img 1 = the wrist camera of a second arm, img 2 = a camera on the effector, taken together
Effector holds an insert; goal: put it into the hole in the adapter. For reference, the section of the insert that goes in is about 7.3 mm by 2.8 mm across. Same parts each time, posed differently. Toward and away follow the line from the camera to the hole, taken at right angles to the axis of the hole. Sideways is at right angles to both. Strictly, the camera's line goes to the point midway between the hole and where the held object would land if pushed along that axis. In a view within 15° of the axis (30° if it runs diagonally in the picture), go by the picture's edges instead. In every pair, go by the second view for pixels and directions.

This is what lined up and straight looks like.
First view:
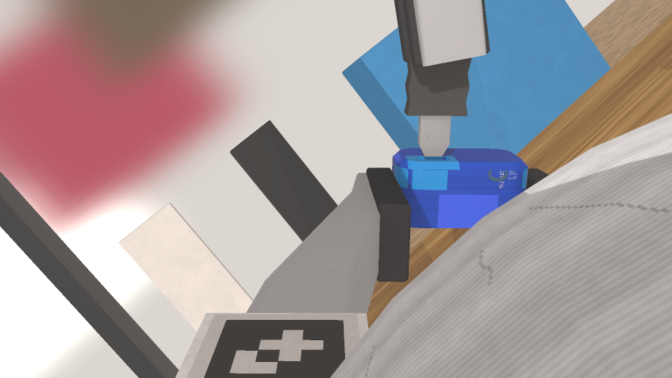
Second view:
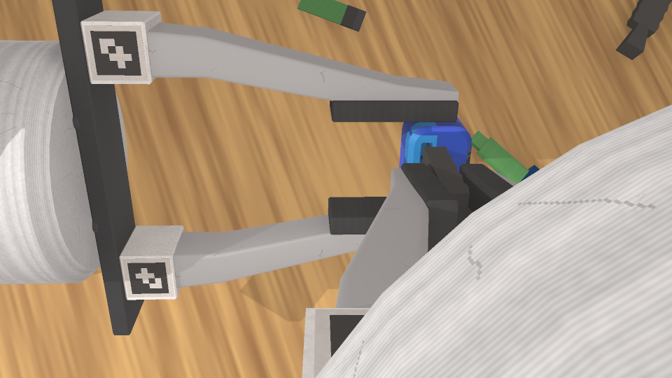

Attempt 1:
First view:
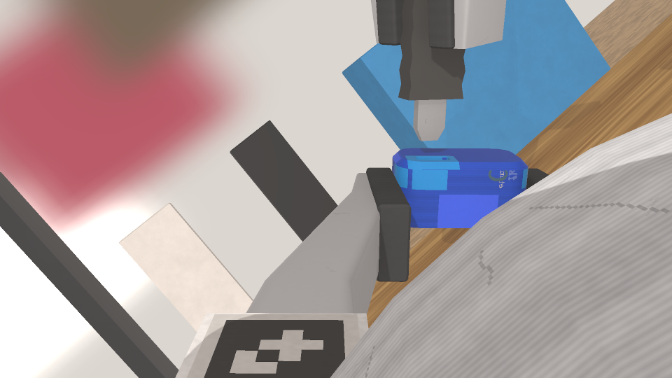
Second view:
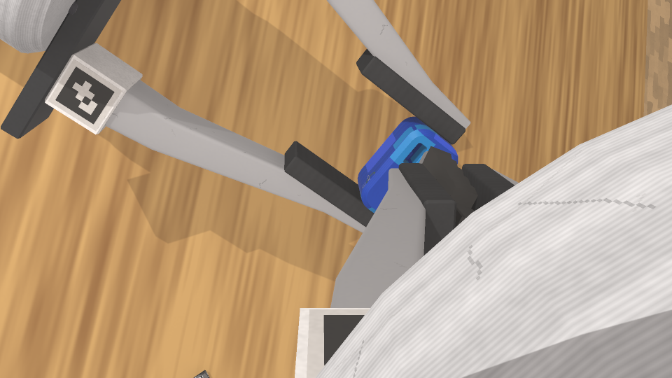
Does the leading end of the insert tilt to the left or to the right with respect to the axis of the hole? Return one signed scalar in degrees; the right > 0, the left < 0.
0
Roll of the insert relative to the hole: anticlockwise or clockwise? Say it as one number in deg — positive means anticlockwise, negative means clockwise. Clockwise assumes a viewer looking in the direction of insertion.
16
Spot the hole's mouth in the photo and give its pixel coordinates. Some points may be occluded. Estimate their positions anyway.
x=415, y=155
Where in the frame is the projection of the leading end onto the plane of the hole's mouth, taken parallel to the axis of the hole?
x=420, y=155

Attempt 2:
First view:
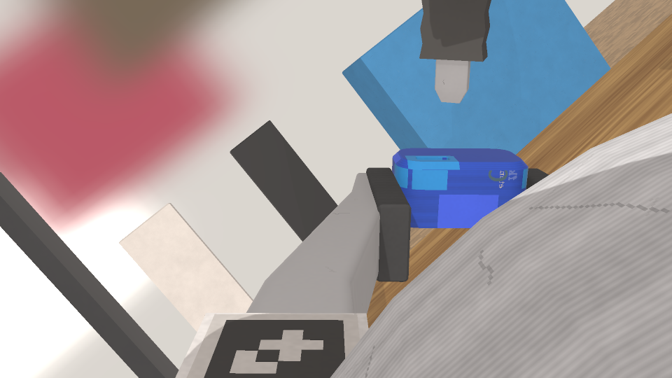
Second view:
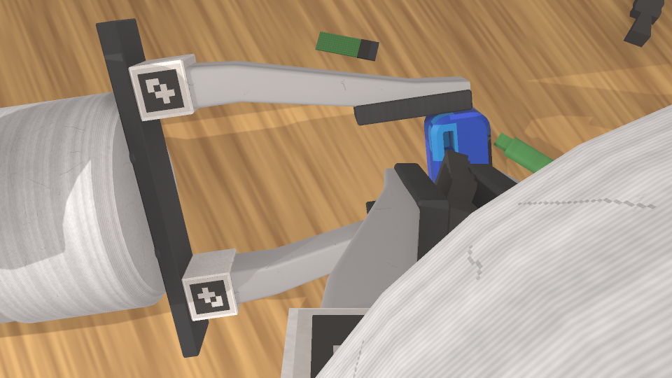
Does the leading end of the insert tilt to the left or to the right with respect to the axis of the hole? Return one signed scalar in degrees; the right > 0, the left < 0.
8
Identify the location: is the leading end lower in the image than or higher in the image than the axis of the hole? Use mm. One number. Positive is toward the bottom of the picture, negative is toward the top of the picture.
3.3
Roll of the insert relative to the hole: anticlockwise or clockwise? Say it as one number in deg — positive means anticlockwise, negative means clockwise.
-23
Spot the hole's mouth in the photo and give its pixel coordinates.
x=449, y=143
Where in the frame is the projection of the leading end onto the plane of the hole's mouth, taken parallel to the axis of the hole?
x=439, y=153

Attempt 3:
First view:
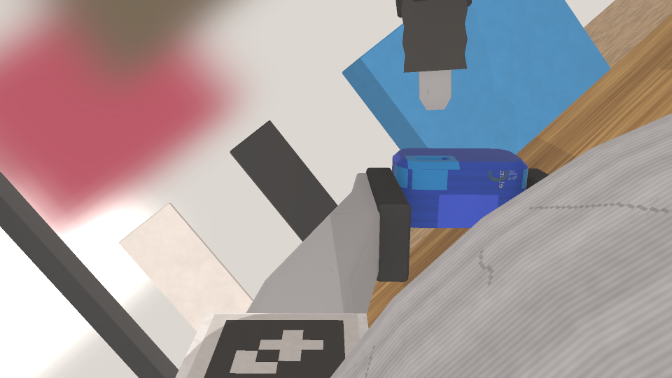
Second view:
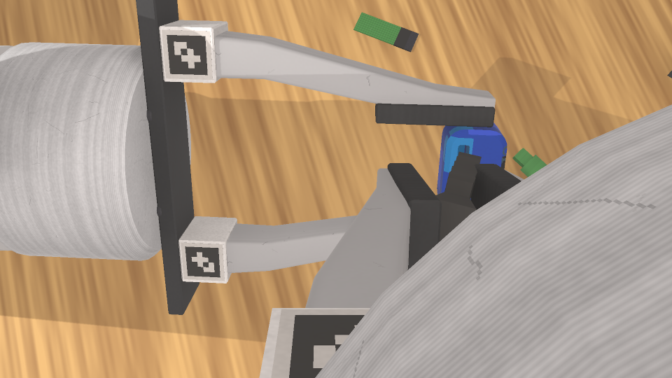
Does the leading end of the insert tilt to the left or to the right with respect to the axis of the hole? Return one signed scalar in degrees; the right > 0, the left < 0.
8
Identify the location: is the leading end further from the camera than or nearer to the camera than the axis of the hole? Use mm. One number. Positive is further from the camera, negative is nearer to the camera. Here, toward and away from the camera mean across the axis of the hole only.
-0.1
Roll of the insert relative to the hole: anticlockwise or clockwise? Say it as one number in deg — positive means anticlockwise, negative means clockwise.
-8
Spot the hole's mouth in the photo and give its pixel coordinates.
x=462, y=157
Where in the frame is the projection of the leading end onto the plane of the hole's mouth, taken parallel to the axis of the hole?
x=462, y=157
